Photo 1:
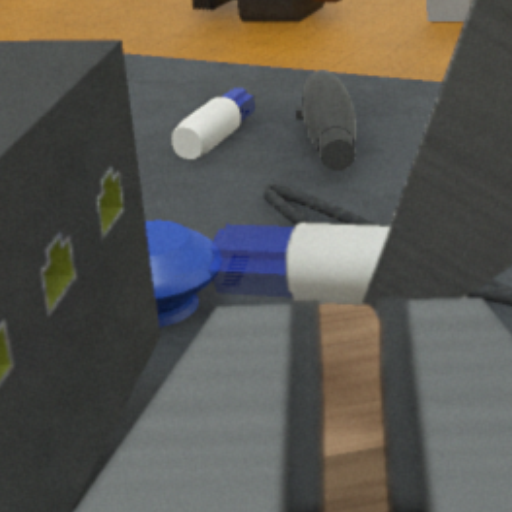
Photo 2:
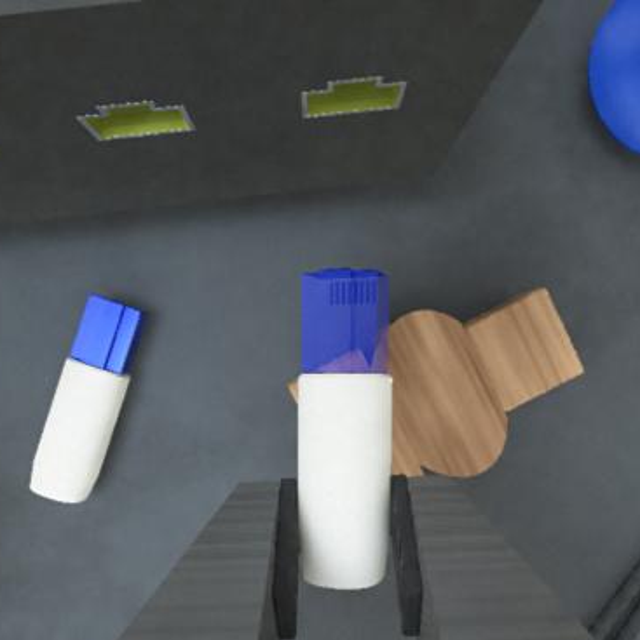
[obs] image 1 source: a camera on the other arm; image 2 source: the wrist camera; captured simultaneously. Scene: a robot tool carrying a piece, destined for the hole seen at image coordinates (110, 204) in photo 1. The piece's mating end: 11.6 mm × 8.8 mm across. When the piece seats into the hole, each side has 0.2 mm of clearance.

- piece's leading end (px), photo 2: (346, 274)
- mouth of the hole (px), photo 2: (352, 100)
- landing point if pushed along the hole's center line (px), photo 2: (329, 130)

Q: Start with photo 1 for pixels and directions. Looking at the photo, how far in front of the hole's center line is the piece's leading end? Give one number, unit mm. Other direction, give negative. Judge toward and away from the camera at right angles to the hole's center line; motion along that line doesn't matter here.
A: -1.8

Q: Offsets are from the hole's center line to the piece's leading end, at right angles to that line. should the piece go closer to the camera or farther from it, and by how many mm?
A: closer to the camera, 1.8 mm

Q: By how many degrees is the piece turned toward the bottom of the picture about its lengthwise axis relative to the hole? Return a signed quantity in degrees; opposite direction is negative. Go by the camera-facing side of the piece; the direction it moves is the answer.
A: 21

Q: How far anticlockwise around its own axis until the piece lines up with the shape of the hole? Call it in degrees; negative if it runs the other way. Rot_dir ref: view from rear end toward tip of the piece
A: -21
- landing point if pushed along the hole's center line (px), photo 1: (112, 256)

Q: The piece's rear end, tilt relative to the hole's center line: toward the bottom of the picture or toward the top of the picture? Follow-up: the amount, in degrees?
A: down, 1°
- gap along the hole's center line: 21.1 mm
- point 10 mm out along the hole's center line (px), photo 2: (361, 178)
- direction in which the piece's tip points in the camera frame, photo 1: [-0.97, -0.03, 0.26]
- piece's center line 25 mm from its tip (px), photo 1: (349, 264)
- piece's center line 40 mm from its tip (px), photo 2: (344, 536)
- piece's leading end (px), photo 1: (220, 258)
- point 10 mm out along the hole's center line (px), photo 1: (161, 204)

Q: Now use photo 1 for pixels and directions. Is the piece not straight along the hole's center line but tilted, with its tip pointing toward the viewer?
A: no

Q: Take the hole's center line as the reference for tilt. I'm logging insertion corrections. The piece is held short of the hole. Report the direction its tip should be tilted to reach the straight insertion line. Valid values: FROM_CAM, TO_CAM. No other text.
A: TO_CAM
